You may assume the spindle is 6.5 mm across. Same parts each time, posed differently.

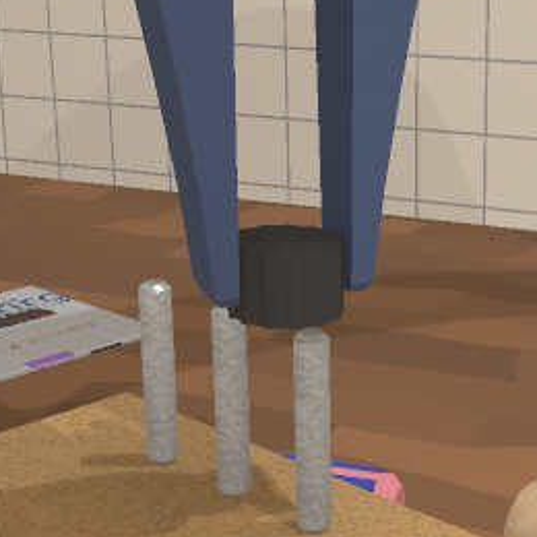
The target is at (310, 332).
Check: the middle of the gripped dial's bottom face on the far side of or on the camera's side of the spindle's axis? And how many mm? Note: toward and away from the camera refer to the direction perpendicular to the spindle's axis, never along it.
7 mm to the camera's side
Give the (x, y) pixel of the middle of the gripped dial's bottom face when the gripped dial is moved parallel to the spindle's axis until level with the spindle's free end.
(286, 345)

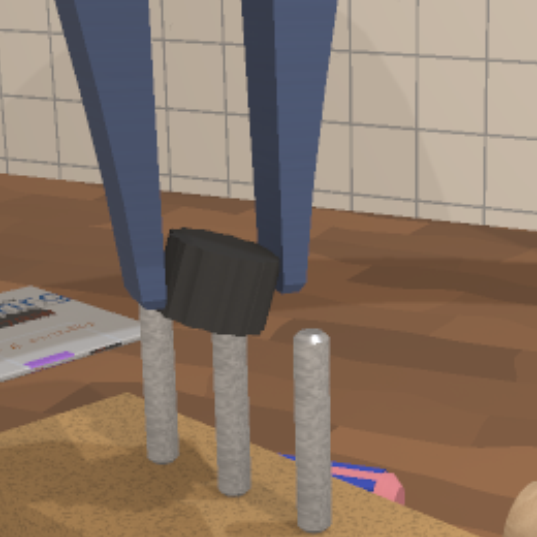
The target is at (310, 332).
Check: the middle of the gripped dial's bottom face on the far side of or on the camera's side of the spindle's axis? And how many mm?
2 mm to the camera's side
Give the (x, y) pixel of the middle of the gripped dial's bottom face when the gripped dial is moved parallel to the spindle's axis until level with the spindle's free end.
(208, 340)

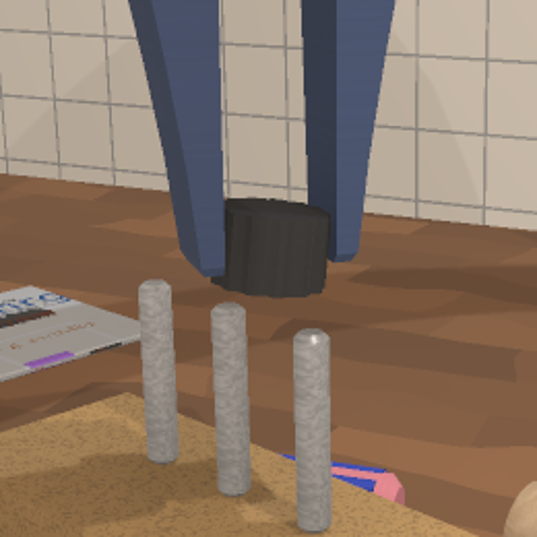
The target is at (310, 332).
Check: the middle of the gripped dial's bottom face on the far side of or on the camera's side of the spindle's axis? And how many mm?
2 mm to the camera's side
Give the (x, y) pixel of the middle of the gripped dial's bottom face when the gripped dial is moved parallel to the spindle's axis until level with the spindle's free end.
(269, 337)

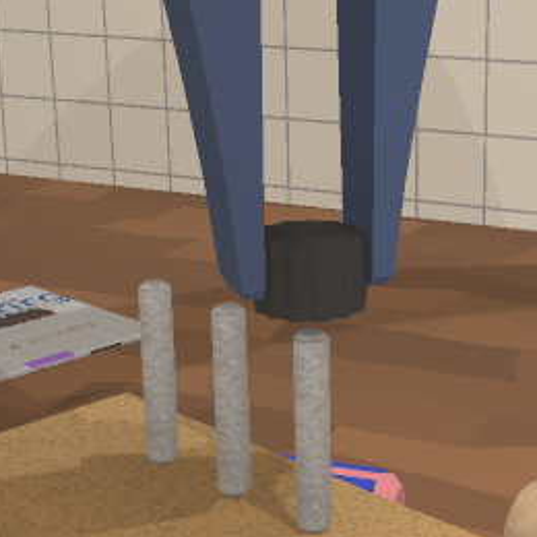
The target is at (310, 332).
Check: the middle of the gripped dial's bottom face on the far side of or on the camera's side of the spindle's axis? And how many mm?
0 mm
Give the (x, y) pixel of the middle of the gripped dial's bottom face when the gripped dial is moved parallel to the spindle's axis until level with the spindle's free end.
(310, 332)

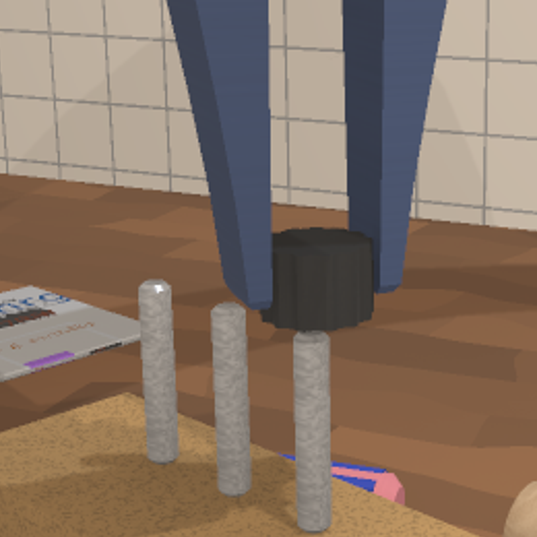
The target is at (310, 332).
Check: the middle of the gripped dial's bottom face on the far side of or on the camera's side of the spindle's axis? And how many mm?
4 mm to the camera's side
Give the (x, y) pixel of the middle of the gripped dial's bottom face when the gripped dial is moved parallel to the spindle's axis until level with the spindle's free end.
(317, 338)

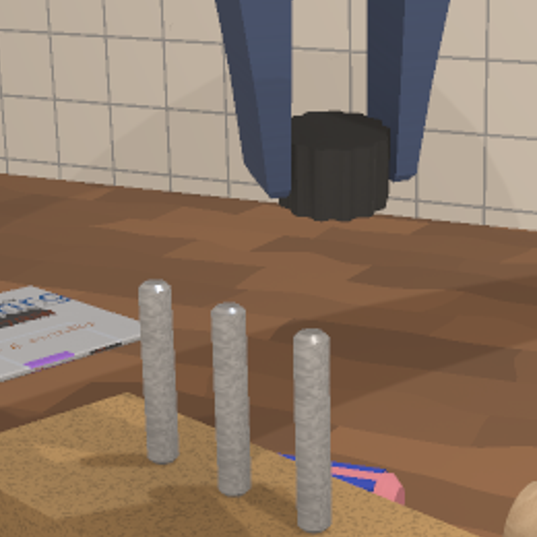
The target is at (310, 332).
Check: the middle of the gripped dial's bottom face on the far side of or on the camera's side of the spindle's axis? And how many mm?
8 mm to the far side
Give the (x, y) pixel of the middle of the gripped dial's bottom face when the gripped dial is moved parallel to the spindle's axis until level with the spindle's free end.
(335, 318)

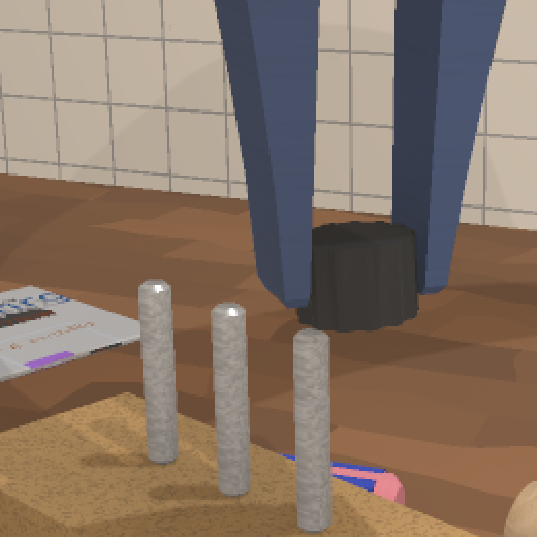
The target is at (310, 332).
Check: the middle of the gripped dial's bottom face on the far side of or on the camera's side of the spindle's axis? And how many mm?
20 mm to the camera's side
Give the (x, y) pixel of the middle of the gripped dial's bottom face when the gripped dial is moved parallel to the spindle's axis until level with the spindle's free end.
(358, 368)

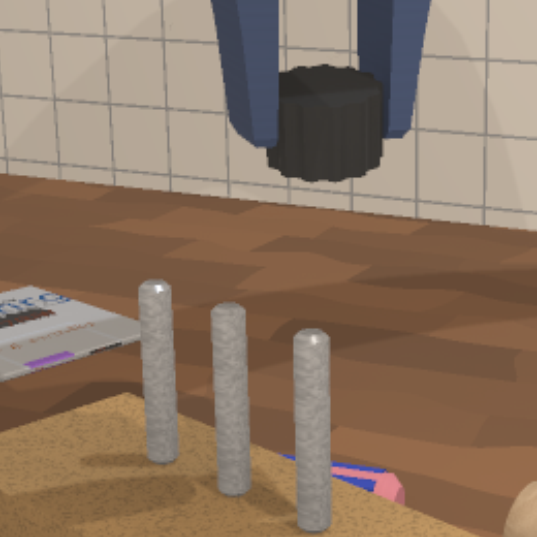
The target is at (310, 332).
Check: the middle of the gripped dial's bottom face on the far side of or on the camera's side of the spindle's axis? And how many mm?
1 mm to the camera's side
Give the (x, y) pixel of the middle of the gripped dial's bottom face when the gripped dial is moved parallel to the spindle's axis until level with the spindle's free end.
(327, 333)
